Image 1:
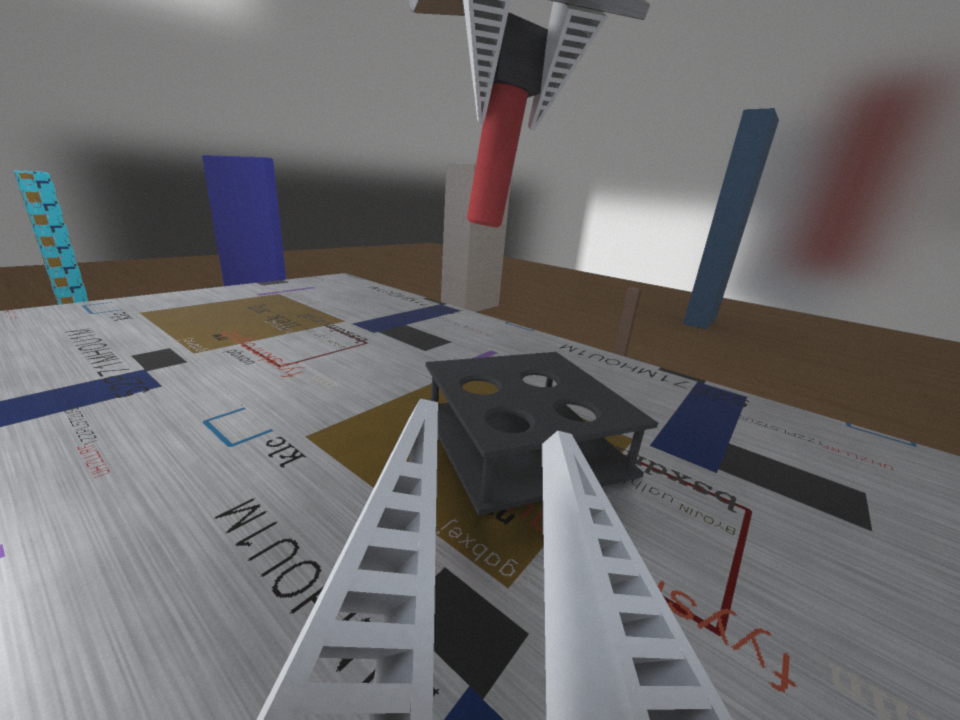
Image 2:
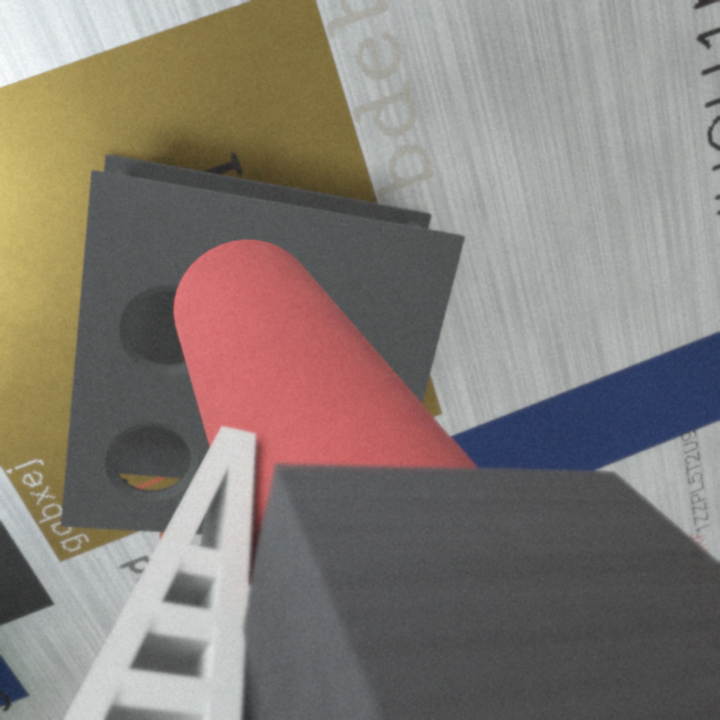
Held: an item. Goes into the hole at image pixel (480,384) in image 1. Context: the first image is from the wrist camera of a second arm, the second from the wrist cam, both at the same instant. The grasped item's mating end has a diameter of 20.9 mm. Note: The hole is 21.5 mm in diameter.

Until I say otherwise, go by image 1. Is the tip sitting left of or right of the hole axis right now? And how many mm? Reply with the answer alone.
Left, 5.7 mm
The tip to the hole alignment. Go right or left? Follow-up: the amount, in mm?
Right, 5.7 mm
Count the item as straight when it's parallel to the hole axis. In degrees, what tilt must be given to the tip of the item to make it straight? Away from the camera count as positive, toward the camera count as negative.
+2°
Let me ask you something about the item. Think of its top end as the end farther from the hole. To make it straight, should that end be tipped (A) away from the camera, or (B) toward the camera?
B
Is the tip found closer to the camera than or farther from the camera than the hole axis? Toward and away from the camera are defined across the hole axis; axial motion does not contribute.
Farther
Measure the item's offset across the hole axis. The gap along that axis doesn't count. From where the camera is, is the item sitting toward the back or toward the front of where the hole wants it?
back
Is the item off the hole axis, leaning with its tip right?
No
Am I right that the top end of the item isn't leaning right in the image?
No
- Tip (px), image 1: [483, 224]
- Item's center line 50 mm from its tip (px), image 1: [501, 129]
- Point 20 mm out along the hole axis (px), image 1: [483, 352]
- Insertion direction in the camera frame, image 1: [-0.08, 0.92, 0.38]
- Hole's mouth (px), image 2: [169, 331]
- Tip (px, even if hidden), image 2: [244, 304]
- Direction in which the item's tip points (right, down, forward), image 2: [-0.31, -0.39, 0.87]
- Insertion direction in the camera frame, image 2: [-0.20, -0.37, 0.91]
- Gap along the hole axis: 85.7 mm
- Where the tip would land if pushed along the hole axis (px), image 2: [223, 202]
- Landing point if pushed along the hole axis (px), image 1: [473, 359]
